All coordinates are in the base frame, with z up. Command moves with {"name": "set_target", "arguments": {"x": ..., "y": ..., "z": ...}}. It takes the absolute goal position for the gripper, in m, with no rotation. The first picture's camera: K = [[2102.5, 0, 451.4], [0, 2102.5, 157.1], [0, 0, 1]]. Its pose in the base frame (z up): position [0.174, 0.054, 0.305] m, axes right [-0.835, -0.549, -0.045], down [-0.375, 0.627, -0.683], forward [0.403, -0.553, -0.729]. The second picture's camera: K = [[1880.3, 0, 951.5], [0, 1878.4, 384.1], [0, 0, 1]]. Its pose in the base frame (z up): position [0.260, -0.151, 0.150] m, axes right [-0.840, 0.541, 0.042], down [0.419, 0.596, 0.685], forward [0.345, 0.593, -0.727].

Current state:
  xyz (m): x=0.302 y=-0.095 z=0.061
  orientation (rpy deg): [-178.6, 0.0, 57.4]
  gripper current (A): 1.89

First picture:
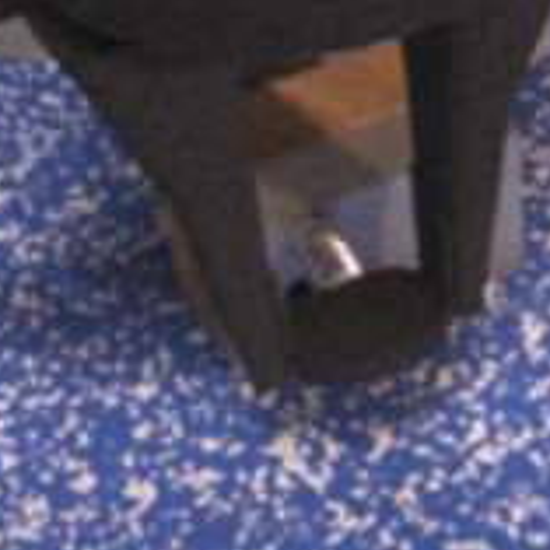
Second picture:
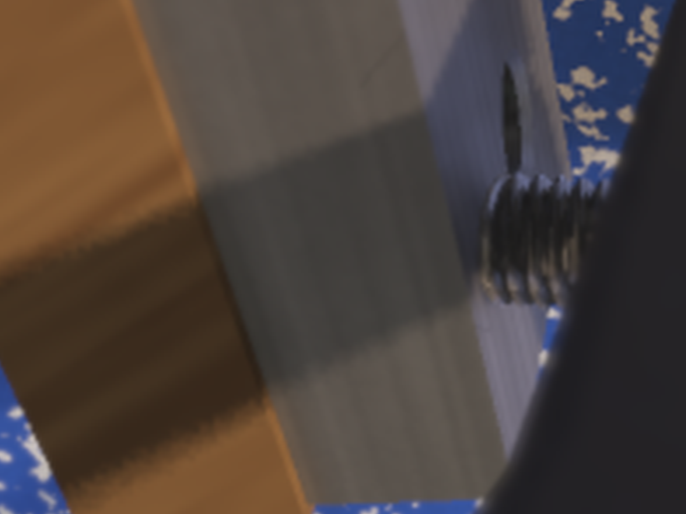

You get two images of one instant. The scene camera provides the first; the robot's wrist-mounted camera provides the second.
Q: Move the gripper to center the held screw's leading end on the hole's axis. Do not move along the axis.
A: {"name": "set_target", "arguments": {"x": 0.303, "y": -0.094, "z": 0.048}}

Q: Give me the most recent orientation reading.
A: [-178.6, 0.0, 57.4]
